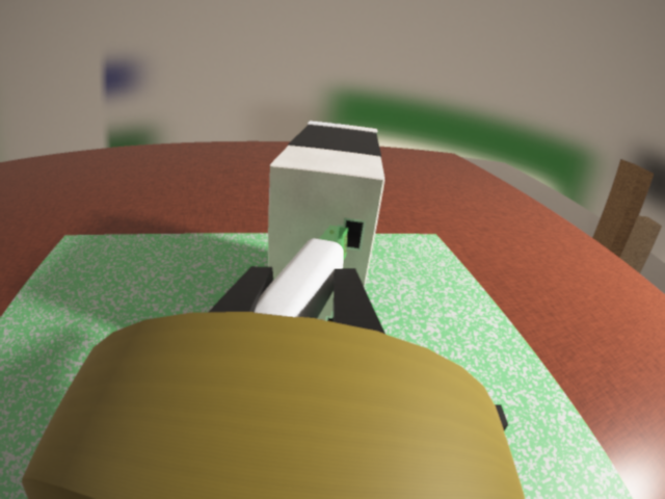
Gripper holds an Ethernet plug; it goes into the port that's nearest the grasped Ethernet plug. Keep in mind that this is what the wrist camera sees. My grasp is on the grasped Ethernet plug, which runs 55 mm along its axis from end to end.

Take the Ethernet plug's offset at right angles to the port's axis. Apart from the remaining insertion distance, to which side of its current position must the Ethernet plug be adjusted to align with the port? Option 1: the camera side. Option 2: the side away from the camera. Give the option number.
2
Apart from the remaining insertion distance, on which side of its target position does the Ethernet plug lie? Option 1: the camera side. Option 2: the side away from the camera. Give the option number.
1
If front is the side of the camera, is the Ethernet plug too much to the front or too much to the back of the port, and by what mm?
Too much to the front, 1.1 mm.
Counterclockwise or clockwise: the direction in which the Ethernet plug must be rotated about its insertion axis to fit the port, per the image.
clockwise
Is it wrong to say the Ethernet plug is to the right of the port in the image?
Yes
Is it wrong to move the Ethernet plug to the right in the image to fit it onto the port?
No
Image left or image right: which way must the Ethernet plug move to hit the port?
Image right
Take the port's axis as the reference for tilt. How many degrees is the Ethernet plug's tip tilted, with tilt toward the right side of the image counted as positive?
14°
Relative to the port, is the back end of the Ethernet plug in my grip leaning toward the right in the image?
No
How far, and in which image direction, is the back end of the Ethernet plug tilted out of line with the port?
14° to the left
